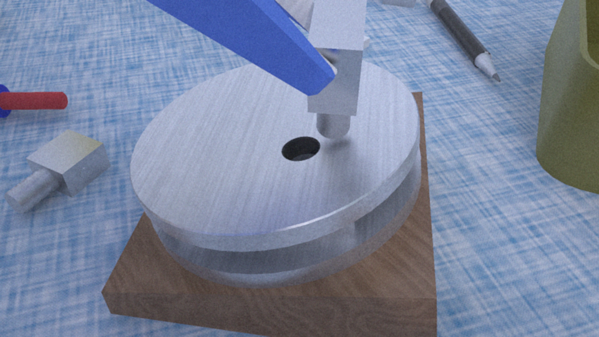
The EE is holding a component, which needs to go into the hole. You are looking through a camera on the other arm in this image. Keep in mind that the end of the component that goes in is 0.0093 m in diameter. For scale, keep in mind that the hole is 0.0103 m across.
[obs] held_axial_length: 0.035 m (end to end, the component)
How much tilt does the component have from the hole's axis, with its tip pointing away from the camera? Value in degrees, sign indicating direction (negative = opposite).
14
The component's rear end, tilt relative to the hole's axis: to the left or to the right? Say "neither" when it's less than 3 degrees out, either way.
Right
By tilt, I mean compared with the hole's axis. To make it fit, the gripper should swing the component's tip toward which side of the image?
Right
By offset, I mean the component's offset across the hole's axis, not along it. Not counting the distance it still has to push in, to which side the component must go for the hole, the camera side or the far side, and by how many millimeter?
To the camera side, 3.0 mm.
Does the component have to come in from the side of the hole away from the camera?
Yes
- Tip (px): (333, 126)
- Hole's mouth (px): (300, 148)
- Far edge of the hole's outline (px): (299, 137)
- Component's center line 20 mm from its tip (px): (335, 73)
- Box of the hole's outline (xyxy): [283, 137, 318, 160]
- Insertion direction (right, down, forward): [0.18, 0.75, 0.63]
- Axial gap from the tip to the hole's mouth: 2.9 mm
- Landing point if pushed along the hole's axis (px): (334, 135)
